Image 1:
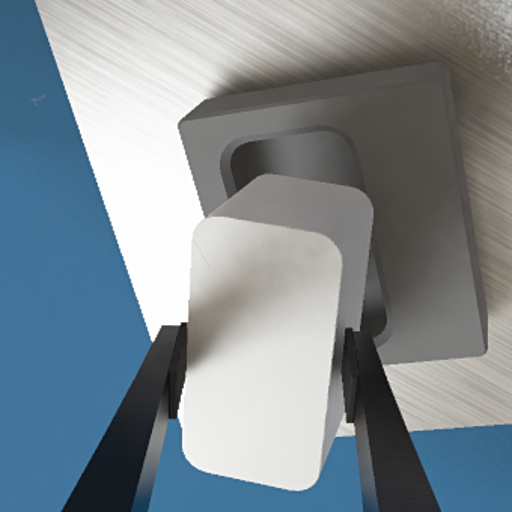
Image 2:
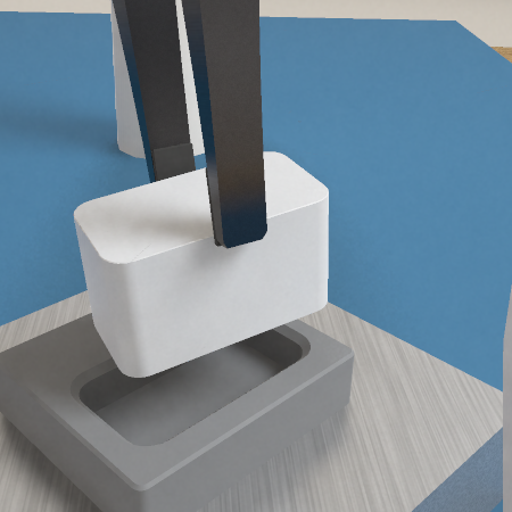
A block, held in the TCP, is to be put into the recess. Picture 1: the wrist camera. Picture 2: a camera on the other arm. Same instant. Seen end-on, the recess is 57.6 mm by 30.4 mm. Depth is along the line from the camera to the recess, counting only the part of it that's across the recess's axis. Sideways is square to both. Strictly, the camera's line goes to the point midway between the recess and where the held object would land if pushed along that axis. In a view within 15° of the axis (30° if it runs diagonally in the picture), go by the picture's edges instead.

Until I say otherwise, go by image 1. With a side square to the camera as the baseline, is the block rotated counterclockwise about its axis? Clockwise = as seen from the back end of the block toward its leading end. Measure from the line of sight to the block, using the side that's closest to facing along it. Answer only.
Yes
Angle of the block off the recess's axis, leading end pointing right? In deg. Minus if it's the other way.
5.1
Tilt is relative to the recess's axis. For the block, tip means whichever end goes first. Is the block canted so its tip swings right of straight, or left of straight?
Right
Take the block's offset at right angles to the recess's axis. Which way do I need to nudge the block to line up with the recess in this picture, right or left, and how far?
Left, 2.8 mm
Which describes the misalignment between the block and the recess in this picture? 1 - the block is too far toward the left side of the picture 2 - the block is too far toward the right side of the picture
2
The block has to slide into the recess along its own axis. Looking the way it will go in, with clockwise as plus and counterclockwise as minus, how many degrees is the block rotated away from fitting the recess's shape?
+16.7°
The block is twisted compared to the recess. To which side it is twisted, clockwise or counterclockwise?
Clockwise
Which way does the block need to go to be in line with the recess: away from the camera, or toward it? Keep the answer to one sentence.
It needs to go toward the camera.
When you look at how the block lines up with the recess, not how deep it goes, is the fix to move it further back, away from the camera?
No
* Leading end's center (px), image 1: [300, 296]
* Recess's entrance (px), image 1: [309, 248]
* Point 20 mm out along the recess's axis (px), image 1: [291, 287]
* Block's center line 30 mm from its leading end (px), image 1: [261, 354]
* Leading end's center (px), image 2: [211, 309]
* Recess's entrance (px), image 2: [196, 364]
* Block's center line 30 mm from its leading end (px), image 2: [203, 209]
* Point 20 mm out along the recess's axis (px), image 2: [195, 298]
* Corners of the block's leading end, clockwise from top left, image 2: [87, 314], [278, 249], [336, 304], [127, 385]
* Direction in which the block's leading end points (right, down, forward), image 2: [0.04, 0.86, 0.51]
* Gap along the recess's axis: 14.7 mm
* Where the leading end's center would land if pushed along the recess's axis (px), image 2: [211, 356]
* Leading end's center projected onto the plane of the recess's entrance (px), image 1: [313, 267]
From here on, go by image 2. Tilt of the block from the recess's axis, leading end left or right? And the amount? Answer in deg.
Right, 4.3°
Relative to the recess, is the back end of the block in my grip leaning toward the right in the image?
No
